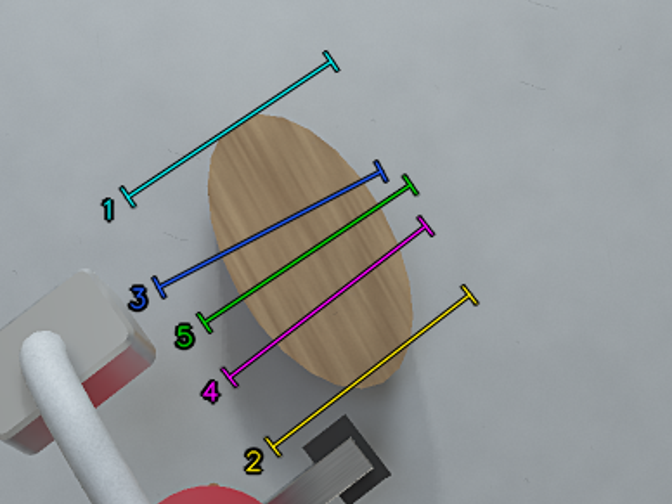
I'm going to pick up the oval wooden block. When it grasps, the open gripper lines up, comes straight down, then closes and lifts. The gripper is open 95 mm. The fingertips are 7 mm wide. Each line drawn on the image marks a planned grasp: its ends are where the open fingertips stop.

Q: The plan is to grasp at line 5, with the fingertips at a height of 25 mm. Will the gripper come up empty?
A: No
